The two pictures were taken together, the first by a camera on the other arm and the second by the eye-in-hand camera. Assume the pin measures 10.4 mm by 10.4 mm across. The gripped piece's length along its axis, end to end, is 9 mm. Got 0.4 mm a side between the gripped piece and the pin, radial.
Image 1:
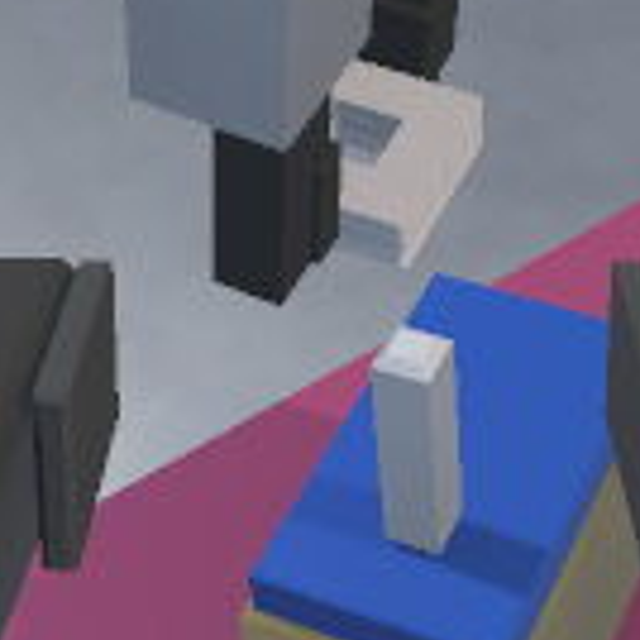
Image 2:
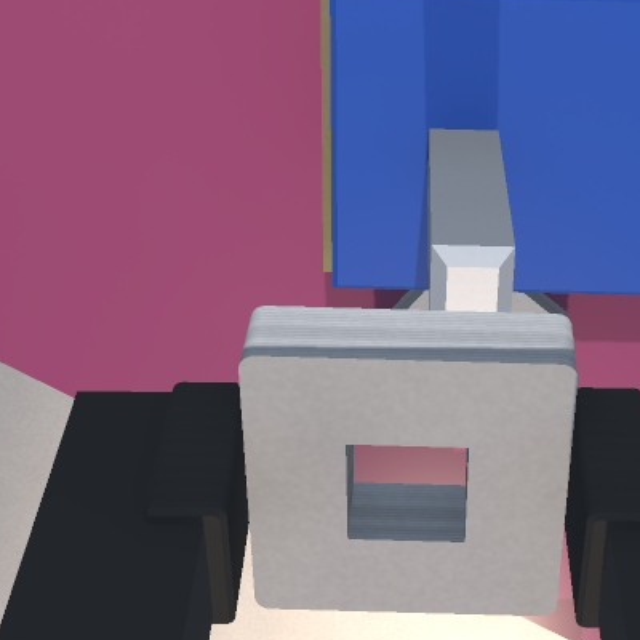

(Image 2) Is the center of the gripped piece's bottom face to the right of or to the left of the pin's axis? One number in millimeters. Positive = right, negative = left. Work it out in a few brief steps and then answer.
Leading end at (410, 438), pin at (472, 290)
Gap along the axis ≈ 41.7 mm
Pushed straight on, it lands at (412, 262)
Its miss has a component of 59.1 px left
Scale that way ≈ 8.12 px/mm
Offset = 59.1 / 8.12 = 7.3 mm
Answer: -7.3

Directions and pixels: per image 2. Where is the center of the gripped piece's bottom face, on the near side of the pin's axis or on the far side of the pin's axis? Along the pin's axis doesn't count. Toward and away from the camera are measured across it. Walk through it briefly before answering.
Image 2: leading end at (410, 438), pin at (472, 290)
Image 1: leading end at (354, 175), pin at (411, 345)
Let g be the gap along the axis, d the offset away from image 2's camera, and s the offset to the right in image 2
s ≈ -7.3 mm
In image 2 it looks 13.8 mm out along the axis: 0.43 g + 0.9 d + 0.04 s = 13.8
In image 1 it looks 25.4 mm out along the axis: 0.7 g - 0.29 d + 0.66 s = 25.4
Solving: g = 41.5 mm, d = -4.1 mm
Answer: near side

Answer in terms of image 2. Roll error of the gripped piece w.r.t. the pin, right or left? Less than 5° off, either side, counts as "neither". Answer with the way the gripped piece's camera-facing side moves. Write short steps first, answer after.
Across its leading end, its midline runs from (258, 434) to (561, 442)
Matched to the pin, that would run from (258, 433) to (561, 444)
So it's rolled about 1° left
Answer: neither

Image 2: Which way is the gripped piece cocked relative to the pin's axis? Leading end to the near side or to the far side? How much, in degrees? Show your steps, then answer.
Leading end at (410, 438)
10 mm back along its center line: (406, 503)
If it were straight, that would be at (409, 495)
The difference has a component of 7.7 px to the far side
At about 9.16 px/mm, that's 7.7 / 9.16 = 0.8 mm
Its tail end leans asin(0.8 / 10) = 5° that way, so its leading end points to the near side
Answer: 5° to the near side

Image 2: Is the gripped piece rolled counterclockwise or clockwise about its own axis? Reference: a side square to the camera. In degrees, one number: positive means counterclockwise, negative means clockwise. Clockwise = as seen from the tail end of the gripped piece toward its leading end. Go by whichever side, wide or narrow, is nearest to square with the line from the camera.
2

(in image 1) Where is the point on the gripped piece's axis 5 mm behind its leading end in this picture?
(354, 150)

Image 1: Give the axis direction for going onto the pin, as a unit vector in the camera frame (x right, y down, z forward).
[0.06, 0.77, 0.63]

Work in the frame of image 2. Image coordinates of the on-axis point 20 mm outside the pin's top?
(477, 367)

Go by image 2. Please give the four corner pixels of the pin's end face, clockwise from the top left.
(447, 266), (499, 268), (496, 314), (445, 313)

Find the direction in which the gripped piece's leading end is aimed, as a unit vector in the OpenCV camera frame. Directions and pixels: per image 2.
[0.01, -0.58, 0.82]

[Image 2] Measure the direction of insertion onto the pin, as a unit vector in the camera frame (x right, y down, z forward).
[-0.01, -0.50, 0.86]

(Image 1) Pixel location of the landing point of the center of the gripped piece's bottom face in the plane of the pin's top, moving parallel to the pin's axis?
(371, 370)
